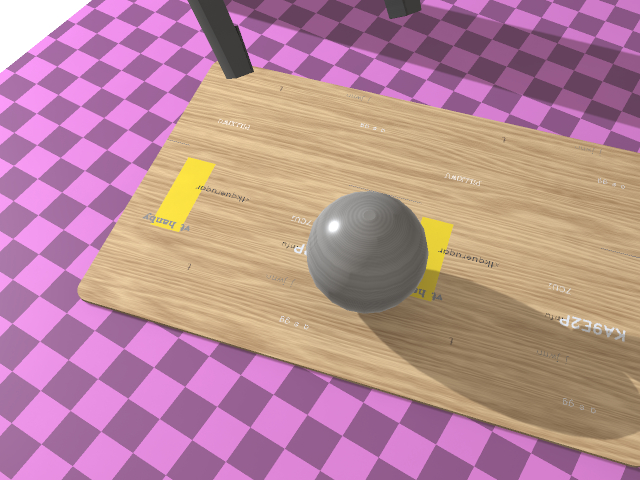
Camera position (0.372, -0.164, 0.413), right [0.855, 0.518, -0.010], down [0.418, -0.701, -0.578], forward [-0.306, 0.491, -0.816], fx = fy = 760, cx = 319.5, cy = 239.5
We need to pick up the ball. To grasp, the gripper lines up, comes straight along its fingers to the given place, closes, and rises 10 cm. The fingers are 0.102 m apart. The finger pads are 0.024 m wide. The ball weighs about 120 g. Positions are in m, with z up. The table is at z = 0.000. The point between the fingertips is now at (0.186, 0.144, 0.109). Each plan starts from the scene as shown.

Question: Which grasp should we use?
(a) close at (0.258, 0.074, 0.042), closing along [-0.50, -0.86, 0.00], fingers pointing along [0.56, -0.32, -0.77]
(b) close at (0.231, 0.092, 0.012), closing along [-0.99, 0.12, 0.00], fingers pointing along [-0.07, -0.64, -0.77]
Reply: (a)

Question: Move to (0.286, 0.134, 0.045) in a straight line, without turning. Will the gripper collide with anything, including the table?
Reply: Yes.

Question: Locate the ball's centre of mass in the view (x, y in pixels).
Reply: (366, 252)
